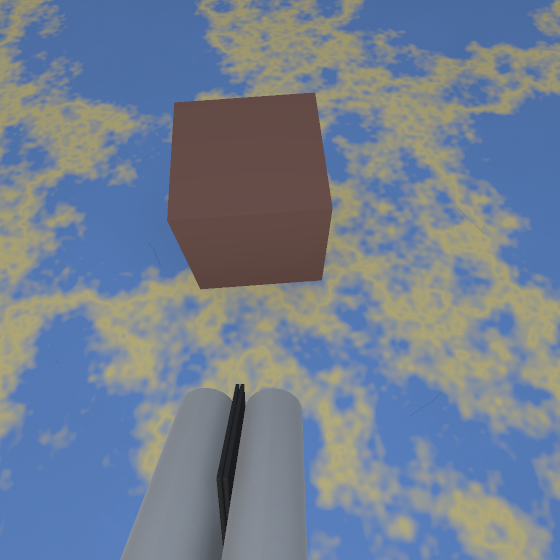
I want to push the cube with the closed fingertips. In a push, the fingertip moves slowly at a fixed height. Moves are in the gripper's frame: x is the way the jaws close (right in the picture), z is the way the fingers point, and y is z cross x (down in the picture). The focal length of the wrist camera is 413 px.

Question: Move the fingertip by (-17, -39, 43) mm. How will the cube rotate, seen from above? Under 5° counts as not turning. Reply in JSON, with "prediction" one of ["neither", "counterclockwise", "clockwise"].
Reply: {"prediction": "clockwise"}

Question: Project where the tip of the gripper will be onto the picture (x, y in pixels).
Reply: (190, 200)

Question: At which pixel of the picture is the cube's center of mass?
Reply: (253, 198)

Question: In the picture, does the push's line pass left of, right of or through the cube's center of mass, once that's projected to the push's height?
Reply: Left of it

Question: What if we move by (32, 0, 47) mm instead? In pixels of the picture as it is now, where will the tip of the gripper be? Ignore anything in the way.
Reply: (365, 323)

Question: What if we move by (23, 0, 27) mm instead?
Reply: (341, 356)

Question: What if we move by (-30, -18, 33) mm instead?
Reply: (140, 288)

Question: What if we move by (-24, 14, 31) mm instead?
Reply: (173, 391)
